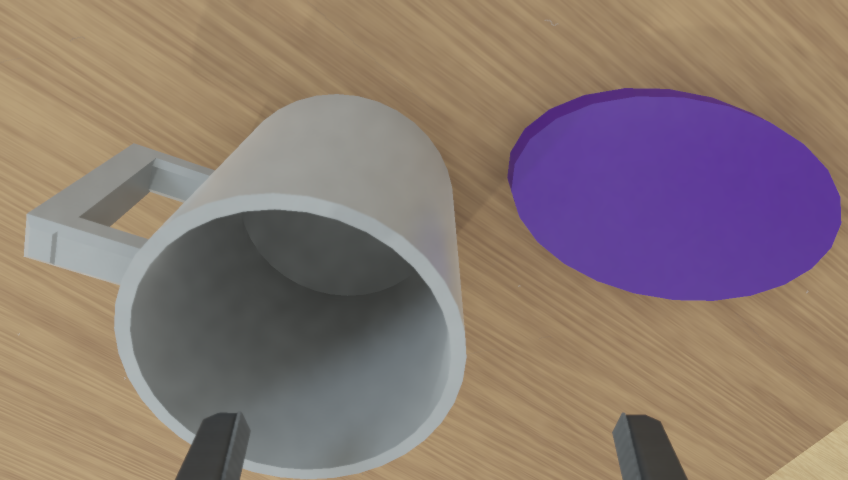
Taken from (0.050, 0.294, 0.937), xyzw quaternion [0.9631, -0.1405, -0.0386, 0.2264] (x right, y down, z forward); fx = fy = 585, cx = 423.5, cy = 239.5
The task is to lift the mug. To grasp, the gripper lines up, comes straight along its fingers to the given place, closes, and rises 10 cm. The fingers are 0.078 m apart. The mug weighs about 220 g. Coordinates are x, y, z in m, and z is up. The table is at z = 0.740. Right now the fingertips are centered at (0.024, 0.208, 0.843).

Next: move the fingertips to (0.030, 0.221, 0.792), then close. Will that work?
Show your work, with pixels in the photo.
Open fingertips: (299, 250) and (578, 250)
Their height above the table: 0.052 m
Way in: clear.
The fingers overlap it by 0.040 m from their tips.
Width at the pads: 0.005 m
Once gripped, the pads press on it about 5° from head-on.
Weight: about 220 g
Center of mass: (308, 246)
The pads can hold that.
Answer: Yes

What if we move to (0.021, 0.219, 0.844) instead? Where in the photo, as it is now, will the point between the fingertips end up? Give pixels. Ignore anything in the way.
(401, 385)
